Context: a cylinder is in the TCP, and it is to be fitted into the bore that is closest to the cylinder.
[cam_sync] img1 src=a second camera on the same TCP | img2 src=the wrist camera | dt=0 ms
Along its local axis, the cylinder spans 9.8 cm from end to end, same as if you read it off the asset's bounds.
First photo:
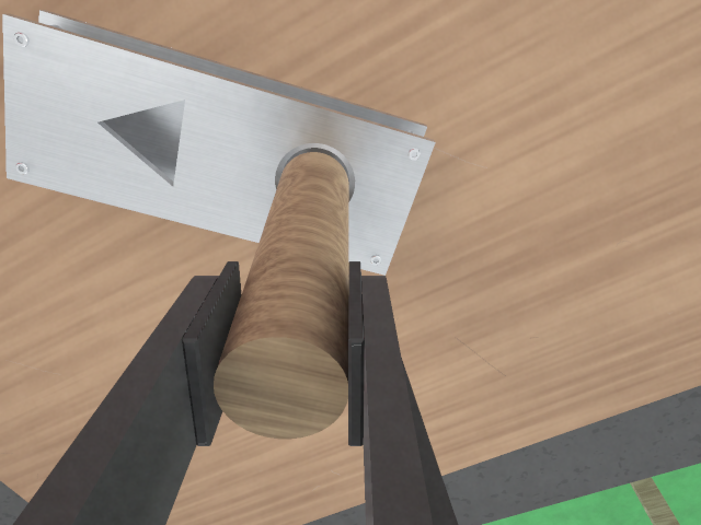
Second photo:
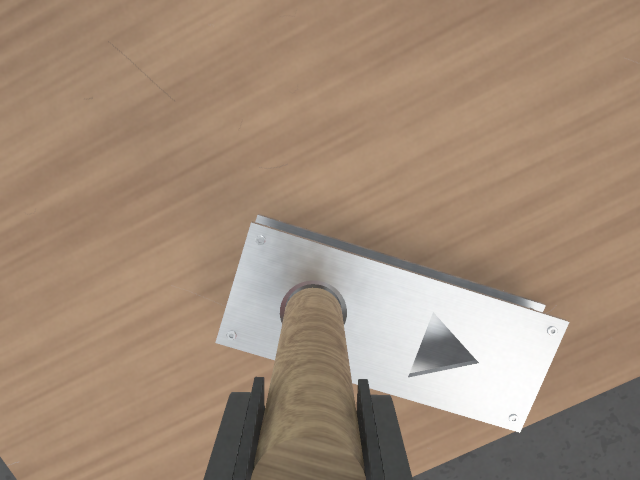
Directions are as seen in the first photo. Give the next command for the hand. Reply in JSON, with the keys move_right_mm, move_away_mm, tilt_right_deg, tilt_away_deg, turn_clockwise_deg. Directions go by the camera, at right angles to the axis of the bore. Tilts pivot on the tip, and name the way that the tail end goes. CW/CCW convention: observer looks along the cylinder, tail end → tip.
{"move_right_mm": 0.0, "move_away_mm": 0.0, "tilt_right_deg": 0, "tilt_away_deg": 0, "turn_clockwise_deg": 0}
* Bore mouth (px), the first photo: [315, 182]
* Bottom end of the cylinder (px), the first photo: [314, 185]
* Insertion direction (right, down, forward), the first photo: [0.00, -0.48, 0.88]
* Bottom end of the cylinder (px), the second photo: [313, 315]
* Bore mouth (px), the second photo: [313, 312]
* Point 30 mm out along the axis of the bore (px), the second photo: [312, 343]
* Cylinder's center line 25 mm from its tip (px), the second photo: [312, 340]
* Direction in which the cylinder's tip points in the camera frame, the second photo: [0.00, -0.19, 0.98]
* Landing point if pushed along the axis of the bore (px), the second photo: [313, 312]
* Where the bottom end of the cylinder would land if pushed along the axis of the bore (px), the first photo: [315, 182]
